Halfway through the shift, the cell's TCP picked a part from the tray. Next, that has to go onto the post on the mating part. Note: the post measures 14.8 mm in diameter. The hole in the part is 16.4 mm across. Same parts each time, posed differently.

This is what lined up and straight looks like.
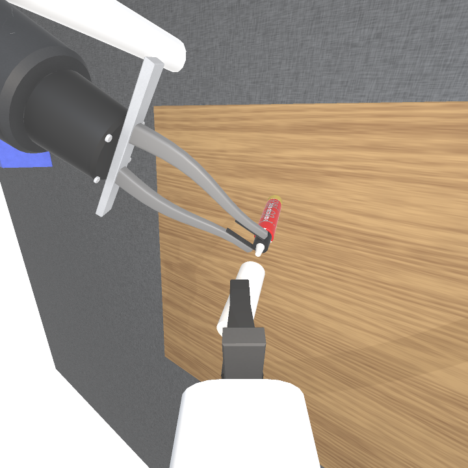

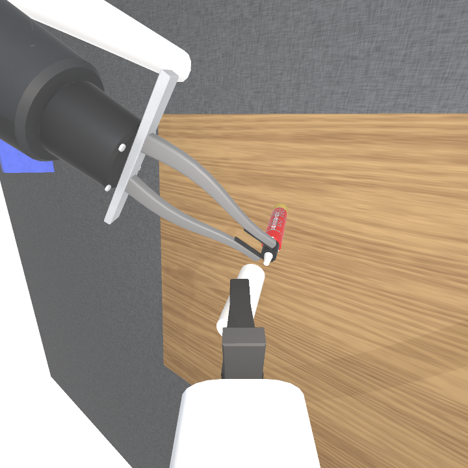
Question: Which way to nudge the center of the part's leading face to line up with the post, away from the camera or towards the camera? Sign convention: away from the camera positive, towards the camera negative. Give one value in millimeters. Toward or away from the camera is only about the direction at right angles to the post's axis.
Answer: 1.3

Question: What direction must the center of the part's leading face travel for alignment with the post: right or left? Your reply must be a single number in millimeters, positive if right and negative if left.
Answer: 7.8

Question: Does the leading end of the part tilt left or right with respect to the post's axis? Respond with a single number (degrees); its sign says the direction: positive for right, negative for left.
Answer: 1
